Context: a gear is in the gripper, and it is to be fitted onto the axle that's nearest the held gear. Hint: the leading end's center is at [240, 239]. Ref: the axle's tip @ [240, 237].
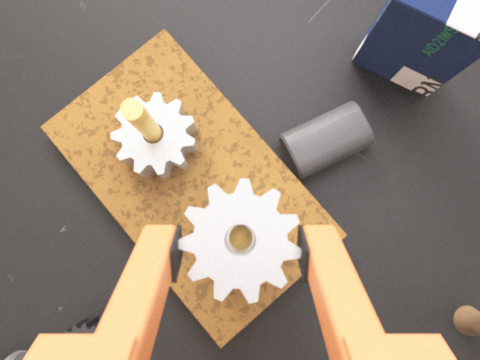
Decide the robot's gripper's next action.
It's lined up and straight, so slide it straight on.
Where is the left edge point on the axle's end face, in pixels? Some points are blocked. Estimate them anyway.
[228, 237]
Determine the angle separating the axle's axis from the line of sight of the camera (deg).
1°
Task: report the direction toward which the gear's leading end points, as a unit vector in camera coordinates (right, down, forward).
[0.00, 0.13, 0.99]
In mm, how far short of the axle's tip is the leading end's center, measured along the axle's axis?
Unclear when looking along the axis: probably 0 to 5 mm. A look from the side would settle it.
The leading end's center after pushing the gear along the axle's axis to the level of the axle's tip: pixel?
[240, 239]
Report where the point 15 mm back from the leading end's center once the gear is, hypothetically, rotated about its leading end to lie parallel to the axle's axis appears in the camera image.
[240, 239]
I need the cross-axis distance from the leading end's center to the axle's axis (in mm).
0.6 mm
